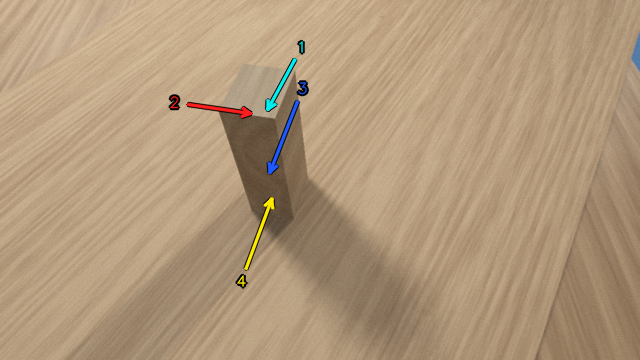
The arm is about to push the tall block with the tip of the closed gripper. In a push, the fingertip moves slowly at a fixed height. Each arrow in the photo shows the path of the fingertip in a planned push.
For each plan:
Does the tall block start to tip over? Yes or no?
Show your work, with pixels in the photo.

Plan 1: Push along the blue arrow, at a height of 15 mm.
Center of mass: (270, 149)
Path: (297, 101) to (270, 172)
The push is 15 mm up, and the edge of the base is 14 mm past the center of mass.
Tipping takes table friction over about 0.9, and most tables have less.
Answer: No
